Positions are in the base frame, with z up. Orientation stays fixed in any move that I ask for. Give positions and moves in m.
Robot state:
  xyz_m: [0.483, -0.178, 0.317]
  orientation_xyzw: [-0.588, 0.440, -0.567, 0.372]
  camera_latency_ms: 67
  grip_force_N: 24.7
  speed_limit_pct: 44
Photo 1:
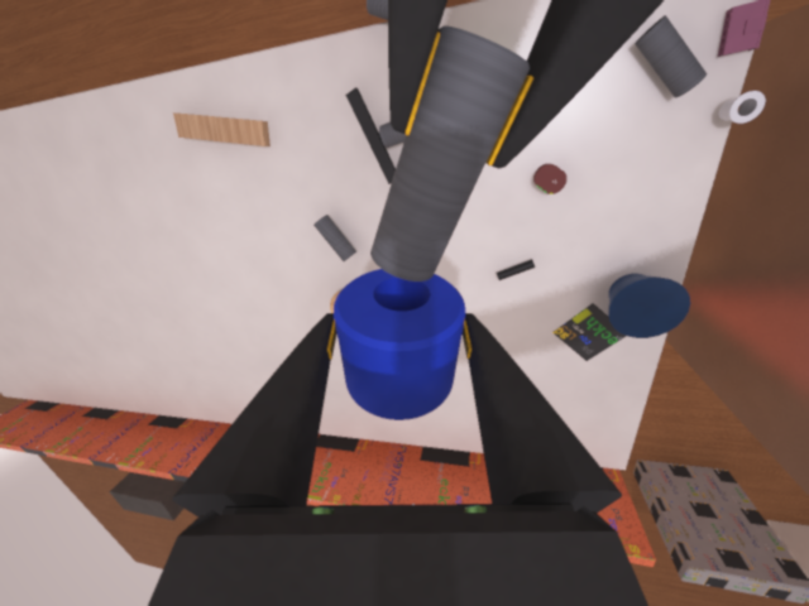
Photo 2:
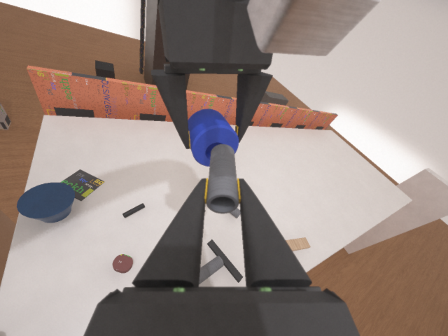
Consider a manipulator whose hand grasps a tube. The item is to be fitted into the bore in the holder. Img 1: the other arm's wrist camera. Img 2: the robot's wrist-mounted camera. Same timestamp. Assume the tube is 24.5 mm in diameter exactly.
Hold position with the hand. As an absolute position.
[0.483, -0.178, 0.317]
